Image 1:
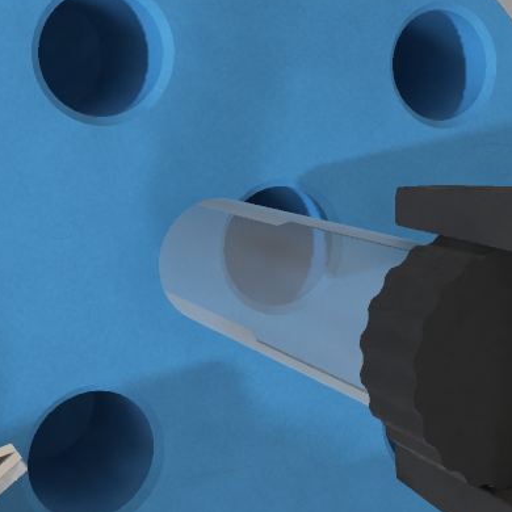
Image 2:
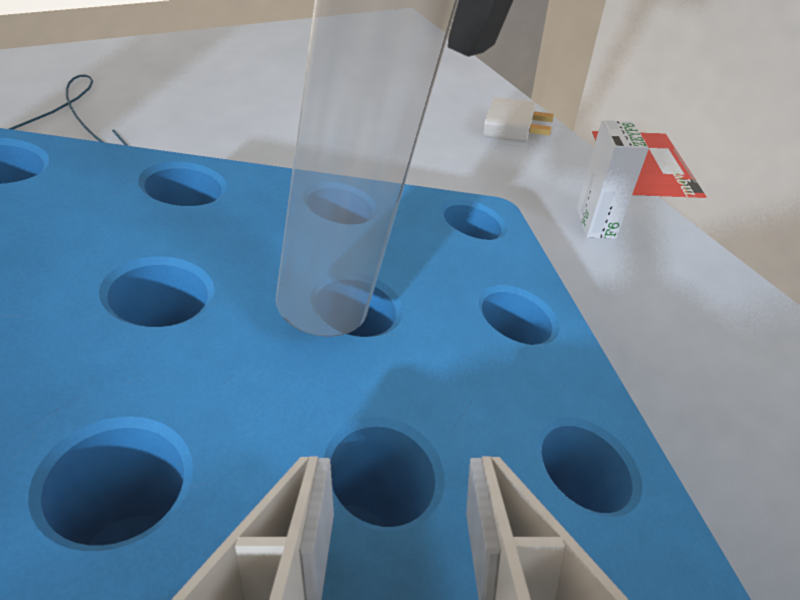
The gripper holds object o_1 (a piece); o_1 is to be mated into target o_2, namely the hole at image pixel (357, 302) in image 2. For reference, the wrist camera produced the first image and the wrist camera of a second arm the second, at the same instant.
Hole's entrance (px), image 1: (282, 246)
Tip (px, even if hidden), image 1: (216, 259)
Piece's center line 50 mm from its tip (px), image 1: (341, 303)
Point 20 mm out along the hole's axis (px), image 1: (328, 259)
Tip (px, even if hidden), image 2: (321, 305)
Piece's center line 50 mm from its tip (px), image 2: (360, 123)
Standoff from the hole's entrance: 11 mm
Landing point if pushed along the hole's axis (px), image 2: (315, 334)
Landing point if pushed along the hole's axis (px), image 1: (195, 252)
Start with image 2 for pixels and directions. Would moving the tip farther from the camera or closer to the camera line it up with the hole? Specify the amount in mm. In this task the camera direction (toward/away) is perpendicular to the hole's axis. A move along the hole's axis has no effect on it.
Farther, 17 mm
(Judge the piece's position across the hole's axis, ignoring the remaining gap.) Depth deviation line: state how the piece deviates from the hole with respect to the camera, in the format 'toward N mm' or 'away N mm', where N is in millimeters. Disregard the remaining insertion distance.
toward 17 mm
